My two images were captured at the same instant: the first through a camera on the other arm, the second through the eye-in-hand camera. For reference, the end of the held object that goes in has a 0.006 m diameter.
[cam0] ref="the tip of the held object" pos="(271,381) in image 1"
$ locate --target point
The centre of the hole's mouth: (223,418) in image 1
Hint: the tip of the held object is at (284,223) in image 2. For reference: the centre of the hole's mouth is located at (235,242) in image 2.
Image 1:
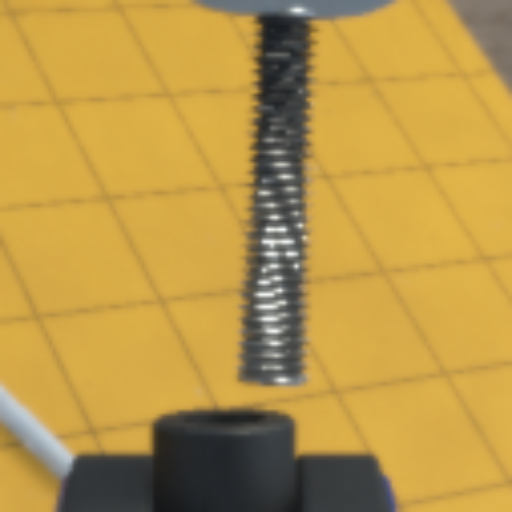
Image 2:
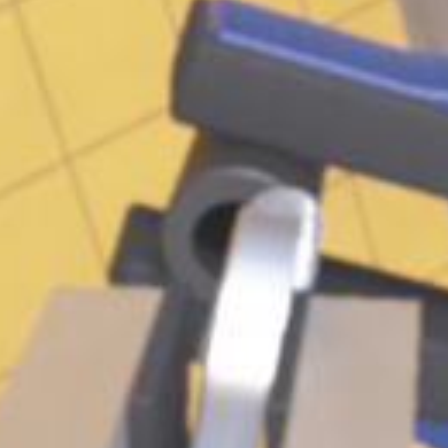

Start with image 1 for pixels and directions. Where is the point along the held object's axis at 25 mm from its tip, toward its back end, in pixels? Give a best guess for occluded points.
(283,67)
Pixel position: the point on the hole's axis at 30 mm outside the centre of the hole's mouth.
(218,47)
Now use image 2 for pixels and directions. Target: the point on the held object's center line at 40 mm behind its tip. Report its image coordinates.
(229,427)
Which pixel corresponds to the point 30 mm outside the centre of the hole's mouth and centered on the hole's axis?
(188,407)
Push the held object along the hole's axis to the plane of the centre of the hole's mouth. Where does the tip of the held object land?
(287,208)
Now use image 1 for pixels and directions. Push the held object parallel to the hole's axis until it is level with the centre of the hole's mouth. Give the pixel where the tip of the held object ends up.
(272,423)
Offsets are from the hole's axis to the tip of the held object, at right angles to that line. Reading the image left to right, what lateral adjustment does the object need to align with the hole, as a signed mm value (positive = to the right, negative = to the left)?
-3.9 mm
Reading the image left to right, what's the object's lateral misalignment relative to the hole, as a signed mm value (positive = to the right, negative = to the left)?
+3.9 mm
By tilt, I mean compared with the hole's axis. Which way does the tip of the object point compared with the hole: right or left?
Left
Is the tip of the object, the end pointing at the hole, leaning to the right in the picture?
No
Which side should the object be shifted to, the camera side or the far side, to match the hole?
The far side, 2.9 mm.
